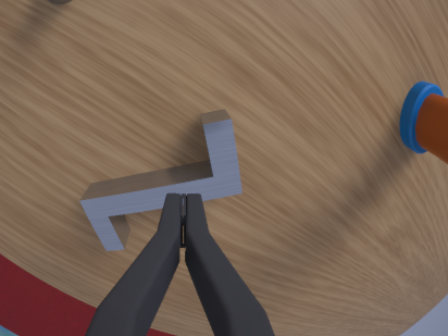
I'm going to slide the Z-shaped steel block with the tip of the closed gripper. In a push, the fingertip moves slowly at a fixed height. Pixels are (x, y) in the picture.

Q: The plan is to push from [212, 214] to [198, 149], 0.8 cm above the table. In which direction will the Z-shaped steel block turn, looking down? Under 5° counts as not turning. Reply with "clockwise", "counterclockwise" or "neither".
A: counterclockwise
